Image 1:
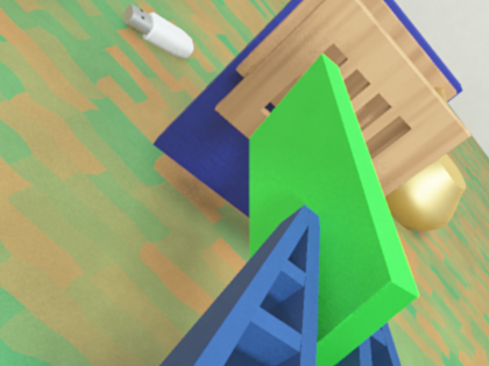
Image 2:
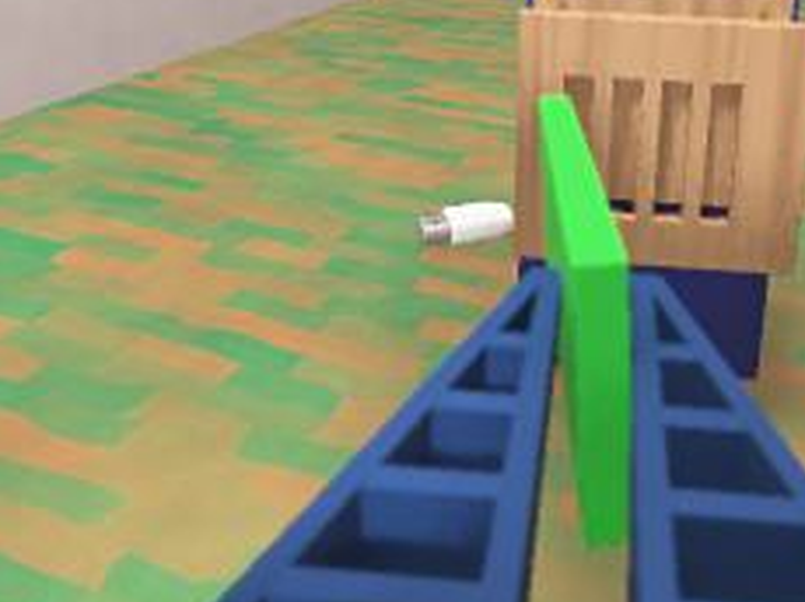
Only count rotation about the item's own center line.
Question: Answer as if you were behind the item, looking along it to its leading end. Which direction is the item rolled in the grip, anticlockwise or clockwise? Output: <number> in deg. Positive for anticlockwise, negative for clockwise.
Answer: +5
